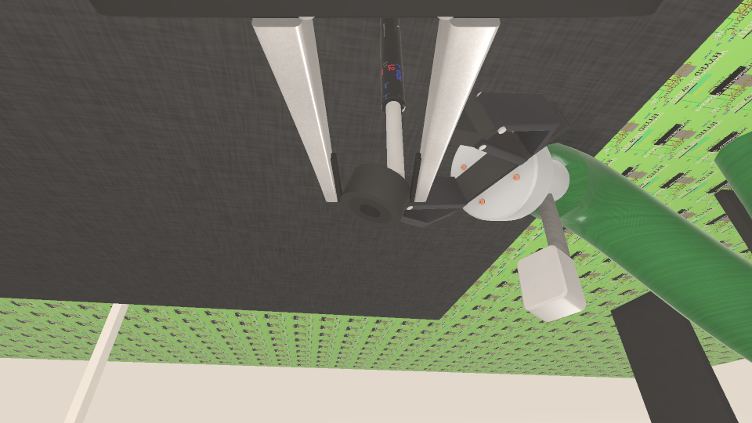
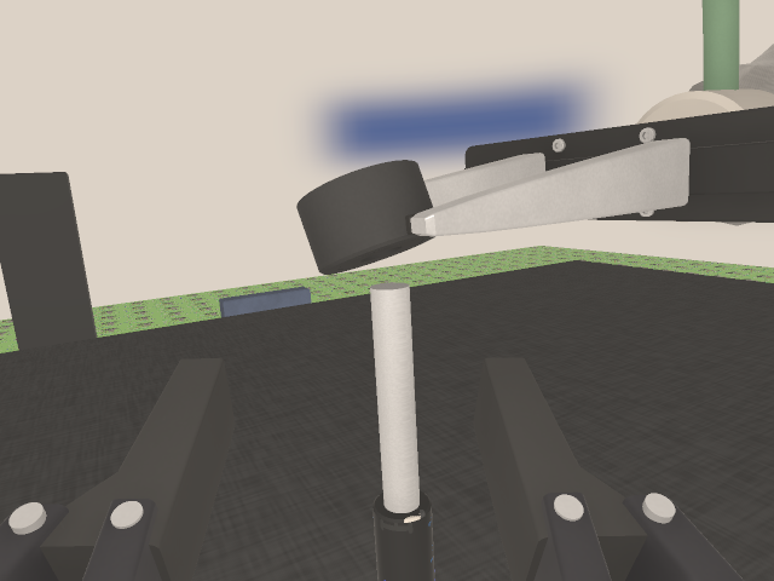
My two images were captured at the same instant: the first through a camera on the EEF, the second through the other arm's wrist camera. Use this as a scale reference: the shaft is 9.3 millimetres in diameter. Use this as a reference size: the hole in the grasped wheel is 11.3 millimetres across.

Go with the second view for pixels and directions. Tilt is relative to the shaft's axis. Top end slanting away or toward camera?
away
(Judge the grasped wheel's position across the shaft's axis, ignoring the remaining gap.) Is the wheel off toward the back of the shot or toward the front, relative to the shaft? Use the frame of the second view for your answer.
Toward the back
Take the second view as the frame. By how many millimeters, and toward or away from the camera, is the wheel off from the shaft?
8.7 mm away from the camera.
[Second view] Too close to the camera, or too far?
Too far.
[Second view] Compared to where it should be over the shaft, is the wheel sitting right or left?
left
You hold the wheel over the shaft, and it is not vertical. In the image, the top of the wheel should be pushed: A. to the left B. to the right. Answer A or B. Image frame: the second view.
B
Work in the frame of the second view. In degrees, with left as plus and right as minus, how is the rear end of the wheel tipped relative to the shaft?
+16.1°
